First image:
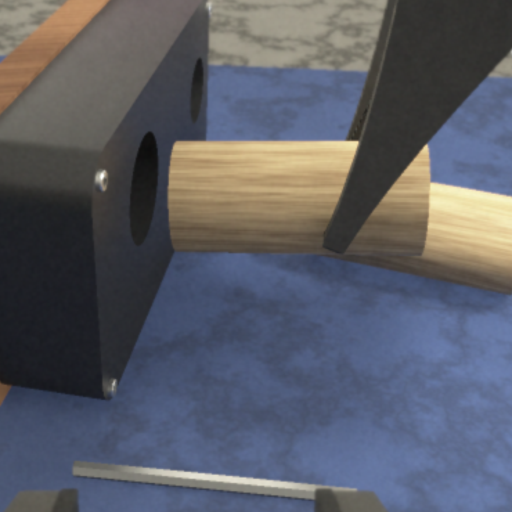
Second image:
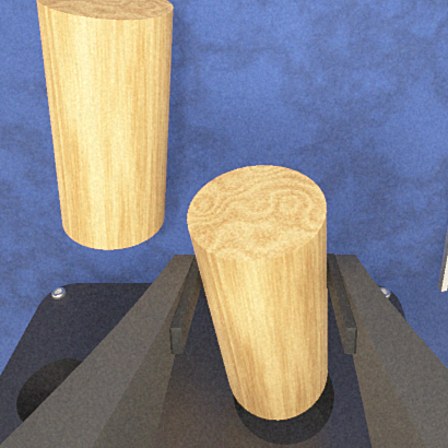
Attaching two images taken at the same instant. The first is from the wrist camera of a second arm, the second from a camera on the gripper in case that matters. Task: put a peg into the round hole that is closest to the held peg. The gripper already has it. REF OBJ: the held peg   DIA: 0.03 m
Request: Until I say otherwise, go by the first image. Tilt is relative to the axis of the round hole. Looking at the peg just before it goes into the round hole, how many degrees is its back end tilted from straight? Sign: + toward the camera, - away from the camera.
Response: -2°

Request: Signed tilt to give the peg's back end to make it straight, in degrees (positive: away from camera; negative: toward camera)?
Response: -2°

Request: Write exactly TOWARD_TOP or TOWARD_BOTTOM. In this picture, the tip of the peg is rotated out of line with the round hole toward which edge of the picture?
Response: TOWARD_BOTTOM

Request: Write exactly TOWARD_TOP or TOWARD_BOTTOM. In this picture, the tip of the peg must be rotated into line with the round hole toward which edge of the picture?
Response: TOWARD_TOP

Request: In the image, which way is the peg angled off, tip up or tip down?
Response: Tip down

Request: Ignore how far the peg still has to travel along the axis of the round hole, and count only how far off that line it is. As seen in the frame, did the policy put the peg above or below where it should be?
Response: Below

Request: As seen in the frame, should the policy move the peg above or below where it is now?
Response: Above

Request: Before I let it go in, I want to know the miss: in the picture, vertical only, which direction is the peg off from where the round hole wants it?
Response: Down

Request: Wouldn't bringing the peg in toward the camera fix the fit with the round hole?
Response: Yes

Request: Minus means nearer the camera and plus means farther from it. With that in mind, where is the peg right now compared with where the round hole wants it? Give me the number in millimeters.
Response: +2.8 mm
